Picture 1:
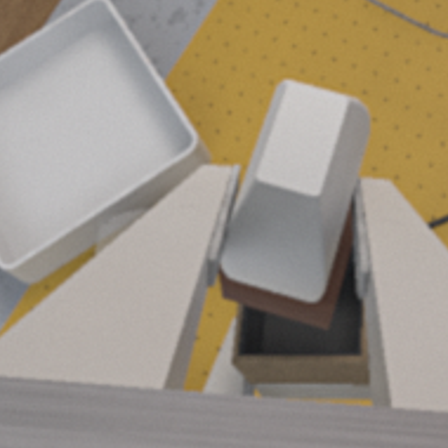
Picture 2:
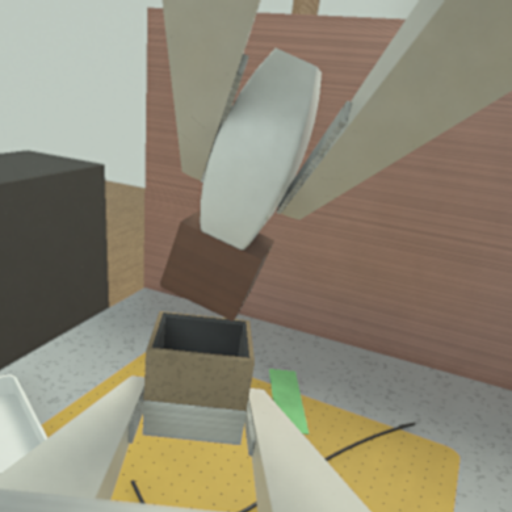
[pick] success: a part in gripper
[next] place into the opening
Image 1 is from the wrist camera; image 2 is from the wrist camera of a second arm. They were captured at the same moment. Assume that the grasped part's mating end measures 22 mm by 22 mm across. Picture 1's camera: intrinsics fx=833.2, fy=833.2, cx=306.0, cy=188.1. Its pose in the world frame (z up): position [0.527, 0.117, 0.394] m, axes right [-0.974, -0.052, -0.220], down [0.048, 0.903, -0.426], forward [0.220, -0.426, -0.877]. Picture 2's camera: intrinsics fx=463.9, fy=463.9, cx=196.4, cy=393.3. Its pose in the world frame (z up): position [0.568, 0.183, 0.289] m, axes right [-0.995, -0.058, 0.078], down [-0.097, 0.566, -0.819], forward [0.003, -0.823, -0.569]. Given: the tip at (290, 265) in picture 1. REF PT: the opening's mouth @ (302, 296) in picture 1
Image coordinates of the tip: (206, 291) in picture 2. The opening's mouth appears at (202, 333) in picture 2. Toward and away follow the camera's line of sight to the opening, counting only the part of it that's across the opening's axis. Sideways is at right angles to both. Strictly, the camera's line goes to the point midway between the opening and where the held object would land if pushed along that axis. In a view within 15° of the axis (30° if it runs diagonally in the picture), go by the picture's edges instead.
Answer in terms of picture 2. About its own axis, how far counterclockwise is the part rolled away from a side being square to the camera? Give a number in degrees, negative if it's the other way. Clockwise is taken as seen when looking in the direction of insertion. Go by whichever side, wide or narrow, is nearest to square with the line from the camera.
-7.0
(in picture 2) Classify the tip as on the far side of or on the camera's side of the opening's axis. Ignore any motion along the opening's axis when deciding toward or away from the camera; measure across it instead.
Far side
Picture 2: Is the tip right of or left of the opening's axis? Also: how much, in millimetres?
Left, 0.1 mm
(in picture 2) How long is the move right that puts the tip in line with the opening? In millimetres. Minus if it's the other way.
0.1
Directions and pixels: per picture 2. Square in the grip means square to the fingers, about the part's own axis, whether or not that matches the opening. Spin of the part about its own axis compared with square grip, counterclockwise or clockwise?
Clockwise
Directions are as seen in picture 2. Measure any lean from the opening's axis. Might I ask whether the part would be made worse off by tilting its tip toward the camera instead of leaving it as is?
No
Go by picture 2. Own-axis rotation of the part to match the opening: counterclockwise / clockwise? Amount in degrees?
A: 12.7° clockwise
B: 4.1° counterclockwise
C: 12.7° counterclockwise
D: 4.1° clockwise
C
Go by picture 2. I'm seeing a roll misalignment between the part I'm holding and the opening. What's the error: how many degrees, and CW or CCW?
12.7° CW
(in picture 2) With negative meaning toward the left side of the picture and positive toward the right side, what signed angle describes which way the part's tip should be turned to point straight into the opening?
+15.1°
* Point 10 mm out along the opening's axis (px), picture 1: (292, 278)
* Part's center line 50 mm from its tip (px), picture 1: (301, 158)
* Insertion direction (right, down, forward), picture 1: [0.21, 0.49, 0.85]
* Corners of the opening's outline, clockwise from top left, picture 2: (165, 313), (243, 322), (246, 356), (155, 346)
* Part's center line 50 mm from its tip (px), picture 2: (286, 95)
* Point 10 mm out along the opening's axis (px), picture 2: (206, 300)
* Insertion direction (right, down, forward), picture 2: [-0.09, 0.85, 0.51]
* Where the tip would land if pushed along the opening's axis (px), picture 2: (202, 330)
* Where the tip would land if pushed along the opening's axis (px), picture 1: (302, 287)
